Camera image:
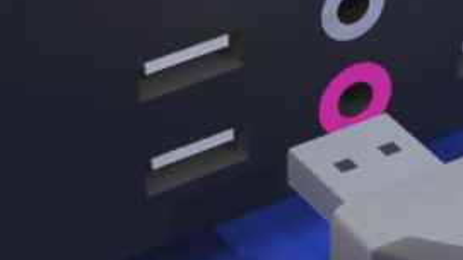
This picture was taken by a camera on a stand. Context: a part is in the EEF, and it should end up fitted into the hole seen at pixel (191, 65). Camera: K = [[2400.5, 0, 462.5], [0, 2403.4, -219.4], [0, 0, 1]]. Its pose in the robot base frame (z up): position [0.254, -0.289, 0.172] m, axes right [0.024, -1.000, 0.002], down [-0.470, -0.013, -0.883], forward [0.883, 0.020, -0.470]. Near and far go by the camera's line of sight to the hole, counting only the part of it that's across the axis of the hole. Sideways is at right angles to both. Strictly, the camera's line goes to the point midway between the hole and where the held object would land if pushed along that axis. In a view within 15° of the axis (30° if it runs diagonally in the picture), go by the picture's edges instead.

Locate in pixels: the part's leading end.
(336, 147)
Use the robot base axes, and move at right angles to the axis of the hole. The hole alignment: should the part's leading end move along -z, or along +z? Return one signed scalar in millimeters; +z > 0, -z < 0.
5.9
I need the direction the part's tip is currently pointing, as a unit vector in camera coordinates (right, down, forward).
[-0.58, -0.38, 0.72]
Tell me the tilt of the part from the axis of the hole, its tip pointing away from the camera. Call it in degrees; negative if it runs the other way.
-1
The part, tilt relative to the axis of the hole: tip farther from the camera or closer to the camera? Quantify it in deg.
Closer, 1 degree
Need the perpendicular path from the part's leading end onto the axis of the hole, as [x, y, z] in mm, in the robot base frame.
[-5.3, 7.6, 5.9]
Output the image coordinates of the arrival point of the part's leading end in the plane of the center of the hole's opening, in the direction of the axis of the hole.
(271, 83)
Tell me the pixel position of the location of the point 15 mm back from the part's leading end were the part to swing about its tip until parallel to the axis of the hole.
(415, 224)
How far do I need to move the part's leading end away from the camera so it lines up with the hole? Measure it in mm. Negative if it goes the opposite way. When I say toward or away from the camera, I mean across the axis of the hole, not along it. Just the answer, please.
-10.0
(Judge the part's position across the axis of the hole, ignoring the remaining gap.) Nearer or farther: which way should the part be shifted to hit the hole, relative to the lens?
Nearer
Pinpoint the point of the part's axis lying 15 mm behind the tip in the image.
(419, 223)
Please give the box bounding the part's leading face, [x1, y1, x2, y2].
[286, 111, 386, 184]
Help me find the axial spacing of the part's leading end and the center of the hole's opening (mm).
13.6 mm
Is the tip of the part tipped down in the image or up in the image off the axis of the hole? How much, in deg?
Down, 1 degree
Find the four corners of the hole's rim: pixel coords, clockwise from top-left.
(136, 65), (242, 28), (244, 65), (139, 103)
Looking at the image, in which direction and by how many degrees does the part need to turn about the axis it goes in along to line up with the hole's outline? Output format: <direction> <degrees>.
counterclockwise 2
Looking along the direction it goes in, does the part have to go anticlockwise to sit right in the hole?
Yes
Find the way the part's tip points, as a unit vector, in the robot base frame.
[0.80, 0.60, 0.00]
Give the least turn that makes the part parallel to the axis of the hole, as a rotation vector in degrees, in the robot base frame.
[0, 0, -2]
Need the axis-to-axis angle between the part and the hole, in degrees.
2 degrees
